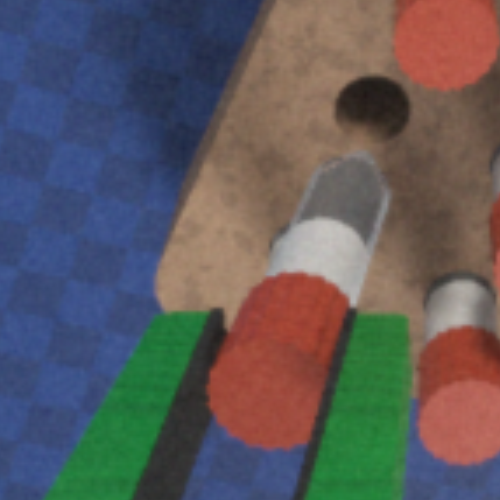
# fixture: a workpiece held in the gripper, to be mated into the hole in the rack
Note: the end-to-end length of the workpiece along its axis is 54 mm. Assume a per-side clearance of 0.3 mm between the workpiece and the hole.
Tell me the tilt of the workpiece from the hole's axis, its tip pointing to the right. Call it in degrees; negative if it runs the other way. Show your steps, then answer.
Tip at (362, 159)
50 mm back along its center line: (278, 374)
If it were straight, that would be at (350, 371)
The difference has a component of 71.9 px to the left
At about 9.36 px/mm, that's 71.9 / 9.36 = 7.7 mm
Its back end leans asin(7.7 / 50) = 9° that way, so its tip points to the right
So: 9
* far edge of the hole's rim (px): (370, 144)
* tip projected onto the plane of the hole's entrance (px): (364, 109)
